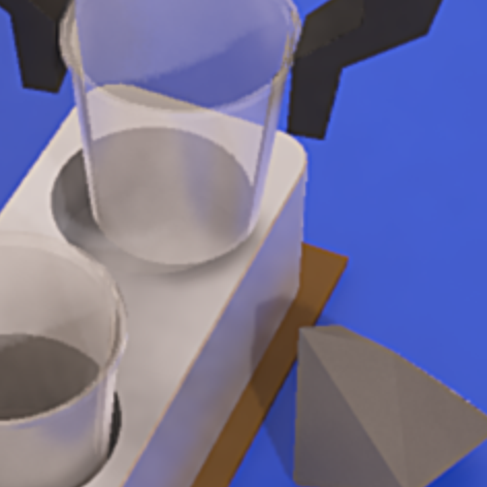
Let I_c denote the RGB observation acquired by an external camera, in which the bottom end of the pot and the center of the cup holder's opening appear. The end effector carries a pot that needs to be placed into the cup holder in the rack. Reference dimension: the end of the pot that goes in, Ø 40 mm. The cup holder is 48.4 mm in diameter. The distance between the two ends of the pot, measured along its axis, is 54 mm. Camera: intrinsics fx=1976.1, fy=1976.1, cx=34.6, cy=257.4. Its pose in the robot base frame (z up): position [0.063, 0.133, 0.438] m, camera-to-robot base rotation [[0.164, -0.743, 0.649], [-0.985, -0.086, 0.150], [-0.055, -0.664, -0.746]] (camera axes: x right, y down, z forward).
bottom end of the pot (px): (176, 200)
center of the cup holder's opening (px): (151, 197)
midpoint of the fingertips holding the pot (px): (178, 90)
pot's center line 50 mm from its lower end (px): (179, 43)
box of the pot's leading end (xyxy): [91, 140, 260, 264]
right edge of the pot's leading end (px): (260, 200)
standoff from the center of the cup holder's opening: 3.3 mm
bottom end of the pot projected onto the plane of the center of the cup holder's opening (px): (176, 210)
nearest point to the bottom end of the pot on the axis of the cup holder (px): (151, 188)
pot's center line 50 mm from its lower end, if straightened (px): (175, 42)
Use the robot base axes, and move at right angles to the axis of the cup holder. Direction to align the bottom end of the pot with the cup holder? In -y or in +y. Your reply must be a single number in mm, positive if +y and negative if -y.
6.3
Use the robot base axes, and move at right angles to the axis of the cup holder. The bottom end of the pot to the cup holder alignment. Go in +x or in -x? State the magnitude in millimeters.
+x, 3.3 mm
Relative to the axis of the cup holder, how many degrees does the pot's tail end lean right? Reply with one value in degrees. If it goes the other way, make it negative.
1.0
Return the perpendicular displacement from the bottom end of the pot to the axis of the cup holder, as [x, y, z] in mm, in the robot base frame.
[3.3, 6.3, 0.0]
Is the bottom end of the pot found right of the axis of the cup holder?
yes
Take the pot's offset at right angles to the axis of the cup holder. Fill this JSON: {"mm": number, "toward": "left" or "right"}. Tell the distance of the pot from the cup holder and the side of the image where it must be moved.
{"mm": 5.8, "toward": "left"}
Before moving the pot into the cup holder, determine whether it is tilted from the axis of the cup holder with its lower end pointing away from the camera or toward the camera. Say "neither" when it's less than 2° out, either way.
neither
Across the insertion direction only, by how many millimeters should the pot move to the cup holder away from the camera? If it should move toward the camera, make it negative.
+4.1 mm
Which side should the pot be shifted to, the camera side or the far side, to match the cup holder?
The far side, 4.1 mm.
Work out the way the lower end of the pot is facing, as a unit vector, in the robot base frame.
[0.00, 0.02, -1.00]
